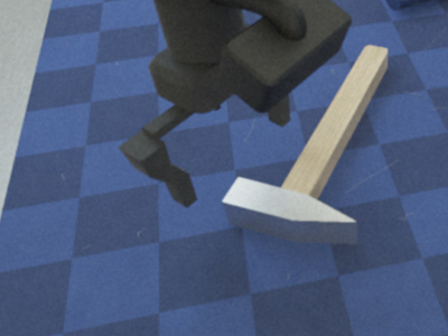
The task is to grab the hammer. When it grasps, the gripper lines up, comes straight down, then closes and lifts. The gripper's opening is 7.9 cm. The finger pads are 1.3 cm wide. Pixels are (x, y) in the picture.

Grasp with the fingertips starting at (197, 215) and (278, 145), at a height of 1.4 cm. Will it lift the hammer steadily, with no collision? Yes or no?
No
